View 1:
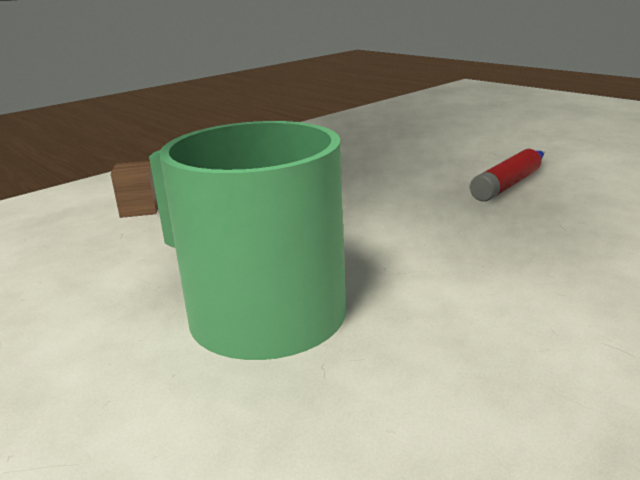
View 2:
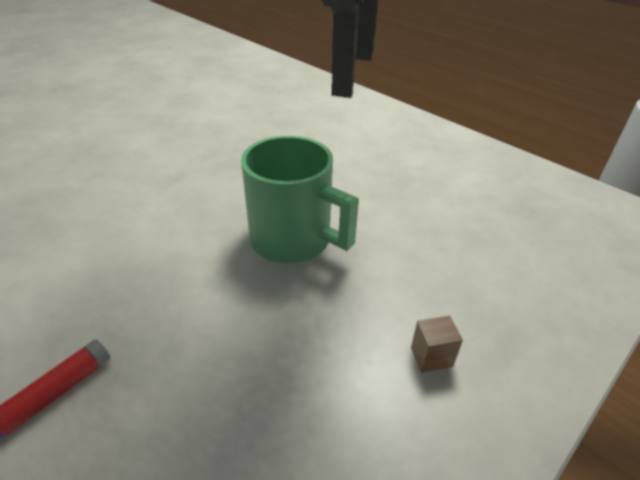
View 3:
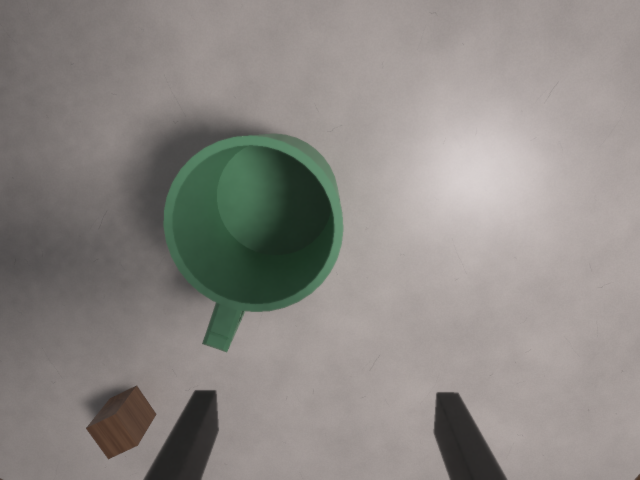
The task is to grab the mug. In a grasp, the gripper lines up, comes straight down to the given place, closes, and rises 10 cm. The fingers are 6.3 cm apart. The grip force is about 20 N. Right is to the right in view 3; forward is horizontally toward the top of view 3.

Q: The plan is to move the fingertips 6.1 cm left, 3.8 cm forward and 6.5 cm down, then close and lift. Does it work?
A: Yes.
